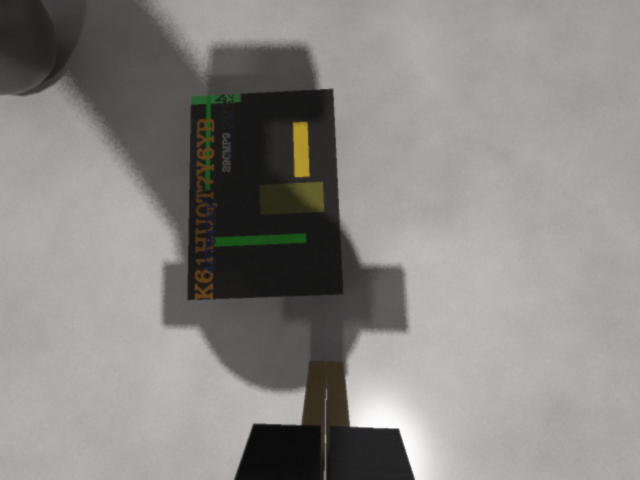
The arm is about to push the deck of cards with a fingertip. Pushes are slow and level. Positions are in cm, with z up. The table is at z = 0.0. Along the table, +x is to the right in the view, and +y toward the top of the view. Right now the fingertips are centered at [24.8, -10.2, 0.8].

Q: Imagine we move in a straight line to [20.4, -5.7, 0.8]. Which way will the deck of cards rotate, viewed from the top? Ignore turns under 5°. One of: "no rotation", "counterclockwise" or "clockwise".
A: clockwise

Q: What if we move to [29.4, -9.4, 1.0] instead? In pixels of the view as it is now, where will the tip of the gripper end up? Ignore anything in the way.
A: [446, 363]
